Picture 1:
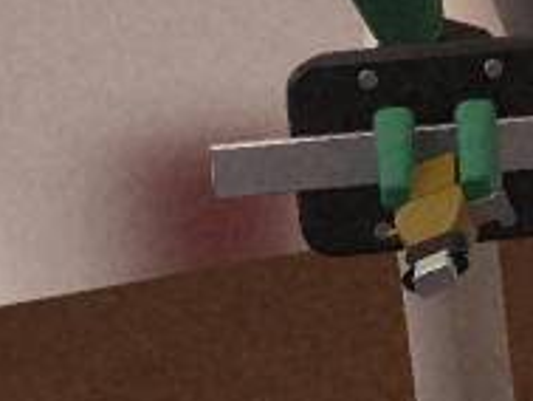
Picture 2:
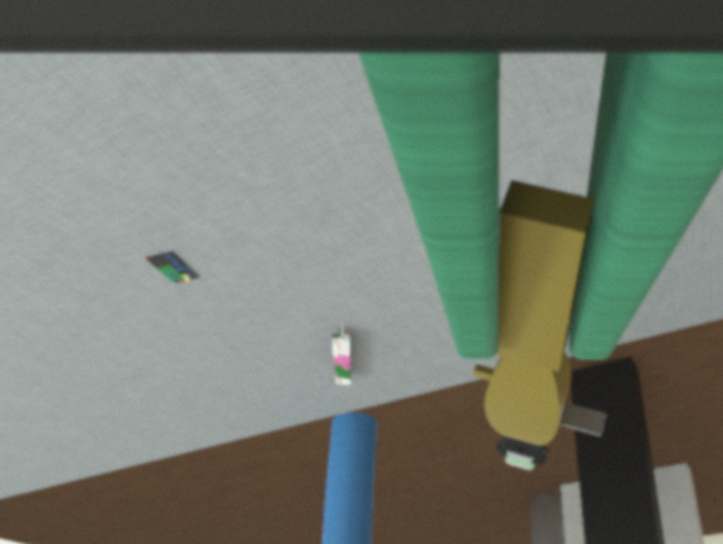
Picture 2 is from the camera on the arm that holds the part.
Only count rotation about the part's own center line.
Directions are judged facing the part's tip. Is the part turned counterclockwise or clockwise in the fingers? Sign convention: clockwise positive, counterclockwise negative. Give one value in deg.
-17
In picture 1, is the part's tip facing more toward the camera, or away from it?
Toward
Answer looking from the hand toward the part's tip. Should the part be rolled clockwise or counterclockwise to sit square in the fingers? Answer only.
Counterclockwise
